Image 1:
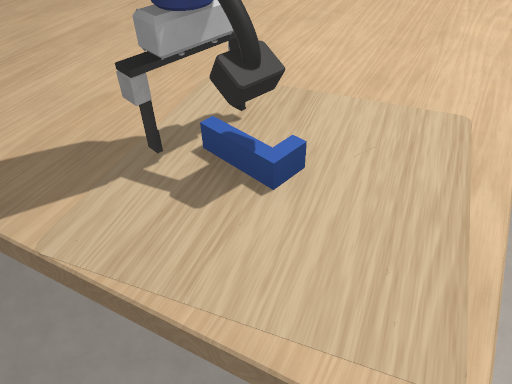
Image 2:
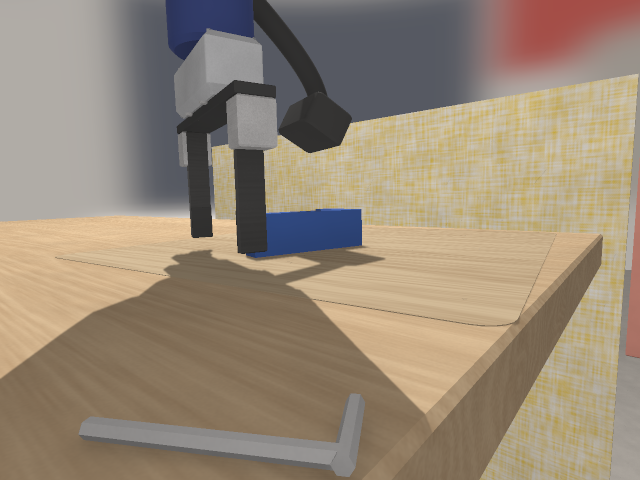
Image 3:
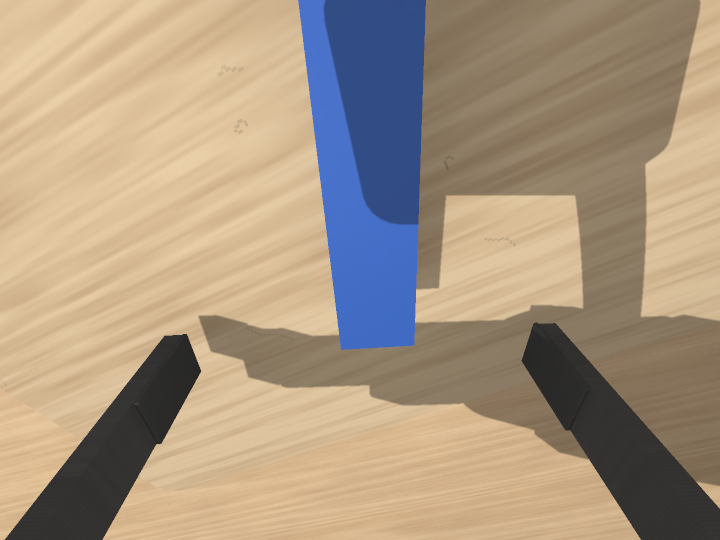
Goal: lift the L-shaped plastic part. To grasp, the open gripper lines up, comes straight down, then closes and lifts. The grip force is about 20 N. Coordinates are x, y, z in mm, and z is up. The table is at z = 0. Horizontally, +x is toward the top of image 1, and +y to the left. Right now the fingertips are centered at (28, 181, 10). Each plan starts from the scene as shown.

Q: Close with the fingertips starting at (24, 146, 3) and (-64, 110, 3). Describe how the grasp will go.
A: It's held firmly, and lifts cleanly.

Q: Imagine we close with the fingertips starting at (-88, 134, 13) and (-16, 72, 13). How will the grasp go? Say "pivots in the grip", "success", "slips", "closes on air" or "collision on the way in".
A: slips

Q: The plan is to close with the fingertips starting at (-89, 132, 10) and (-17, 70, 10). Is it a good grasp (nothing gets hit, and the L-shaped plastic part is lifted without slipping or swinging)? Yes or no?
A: No

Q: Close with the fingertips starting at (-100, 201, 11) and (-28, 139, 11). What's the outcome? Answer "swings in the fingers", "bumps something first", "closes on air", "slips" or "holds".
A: bumps something first
